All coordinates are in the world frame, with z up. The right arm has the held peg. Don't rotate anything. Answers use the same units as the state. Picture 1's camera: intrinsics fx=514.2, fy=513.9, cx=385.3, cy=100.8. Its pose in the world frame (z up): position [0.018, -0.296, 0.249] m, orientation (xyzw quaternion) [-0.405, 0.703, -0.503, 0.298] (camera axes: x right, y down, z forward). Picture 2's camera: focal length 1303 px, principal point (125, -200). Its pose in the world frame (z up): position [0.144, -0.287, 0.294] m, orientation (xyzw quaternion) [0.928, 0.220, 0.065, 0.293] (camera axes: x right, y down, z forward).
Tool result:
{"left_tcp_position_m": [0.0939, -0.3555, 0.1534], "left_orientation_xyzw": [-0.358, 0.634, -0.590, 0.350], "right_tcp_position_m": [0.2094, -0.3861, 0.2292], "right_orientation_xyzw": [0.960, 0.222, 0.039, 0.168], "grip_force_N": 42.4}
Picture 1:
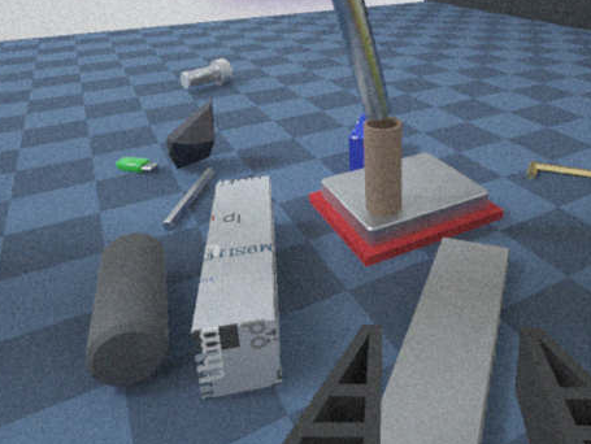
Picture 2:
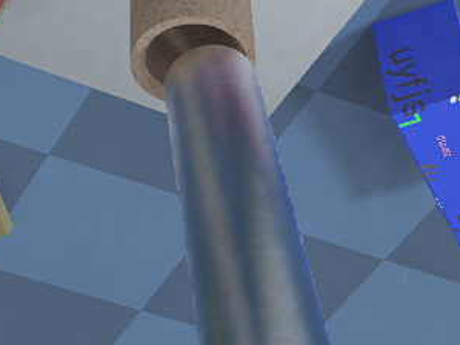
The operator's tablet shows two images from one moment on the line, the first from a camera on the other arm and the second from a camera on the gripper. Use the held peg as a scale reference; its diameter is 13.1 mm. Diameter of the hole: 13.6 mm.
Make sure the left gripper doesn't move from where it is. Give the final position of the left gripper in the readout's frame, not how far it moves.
[0.0939, -0.3555, 0.1534]
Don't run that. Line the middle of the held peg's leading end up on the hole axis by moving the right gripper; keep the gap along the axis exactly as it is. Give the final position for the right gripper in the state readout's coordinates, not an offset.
[0.2073, -0.3871, 0.2292]
